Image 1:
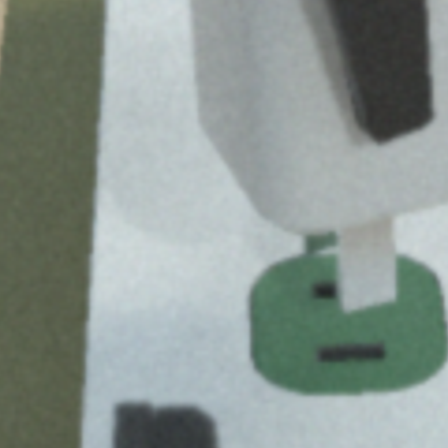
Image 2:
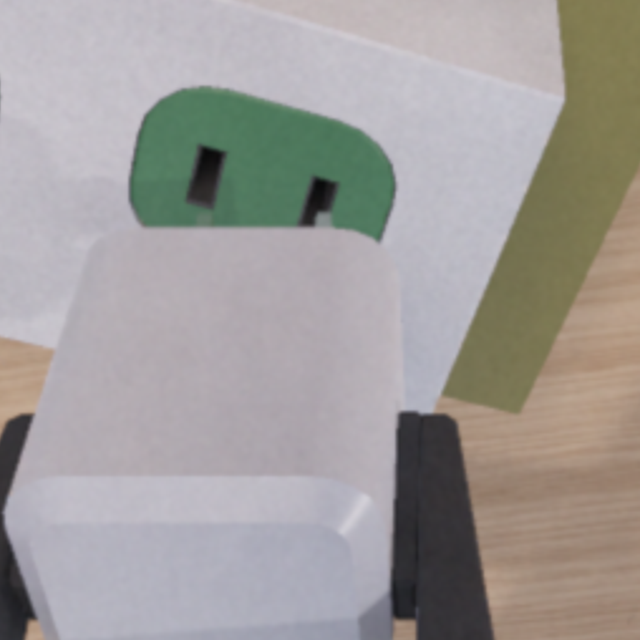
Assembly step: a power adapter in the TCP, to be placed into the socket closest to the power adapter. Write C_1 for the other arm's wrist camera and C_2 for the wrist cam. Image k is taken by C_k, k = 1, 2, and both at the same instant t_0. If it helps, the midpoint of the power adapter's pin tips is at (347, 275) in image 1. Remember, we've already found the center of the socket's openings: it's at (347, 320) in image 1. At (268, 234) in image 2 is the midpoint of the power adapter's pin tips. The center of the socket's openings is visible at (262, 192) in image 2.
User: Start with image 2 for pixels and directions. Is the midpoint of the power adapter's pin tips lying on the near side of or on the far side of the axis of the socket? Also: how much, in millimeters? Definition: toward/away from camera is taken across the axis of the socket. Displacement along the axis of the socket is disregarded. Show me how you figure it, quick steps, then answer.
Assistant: Image 2: tip at (268, 234), socket at (262, 192)
Image 1: tip at (347, 275), socket at (347, 320)
Let g be the gap along the axis, d the offset away from image 2's camera, and s the offset to the right in image 2
s ≈ 1.4 mm
In image 2 it looks 4.3 mm out along the axis: 0.57 g + 0.82 d - 0.01 s = 4.3
In image 1 it looks 5.1 mm out along the axis: 0.81 g - 0.06 d - 0.58 s = 5.1
Solving: g = 7.3 mm, d = 0.2 mm
Answer: 0.2 mm to the far side
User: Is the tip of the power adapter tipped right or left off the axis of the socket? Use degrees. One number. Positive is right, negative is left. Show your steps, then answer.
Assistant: Tip at (268, 234)
50 mm back along its center line: (209, 587)
If it were straight, that would be at (209, 587)
The difference has a component of 0.0 px left
At about 12.08 px/mm, that's 0.0 / 12.08 = 0.0 mm
Its back end leans asin(0.0 / 50) = 0° that way
Answer: 0
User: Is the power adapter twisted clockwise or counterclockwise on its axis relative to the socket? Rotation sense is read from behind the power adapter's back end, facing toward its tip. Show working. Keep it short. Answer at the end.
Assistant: Across its tip, its midline runs from (202, 234) to (333, 234)
Matched to the socket, that would run from (203, 217) to (331, 251)
So it's rolled about 18° counterclockwise
Answer: counterclockwise
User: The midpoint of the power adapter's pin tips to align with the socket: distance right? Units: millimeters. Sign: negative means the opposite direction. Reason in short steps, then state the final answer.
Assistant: Tip at (268, 234), socket at (262, 192)
Gap along the axis ≈ 7.4 mm
Pushed straight in, it lands at (274, 196)
Its miss has a component of 13.0 px right
Scale that way ≈ 9.05 px/mm
Offset = 13.0 / 9.05 = 1.4 mm
Answer: -1.4
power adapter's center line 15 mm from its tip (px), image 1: (344, 164)
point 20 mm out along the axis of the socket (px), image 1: (343, 176)
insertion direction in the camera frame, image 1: [0.03, 0.76, 0.65]
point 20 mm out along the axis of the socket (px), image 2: (242, 304)
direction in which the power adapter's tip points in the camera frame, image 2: [0.00, -0.71, 0.70]
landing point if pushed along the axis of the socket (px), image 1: (348, 327)
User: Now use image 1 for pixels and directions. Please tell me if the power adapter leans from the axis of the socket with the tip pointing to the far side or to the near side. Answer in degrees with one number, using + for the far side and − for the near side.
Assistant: 0
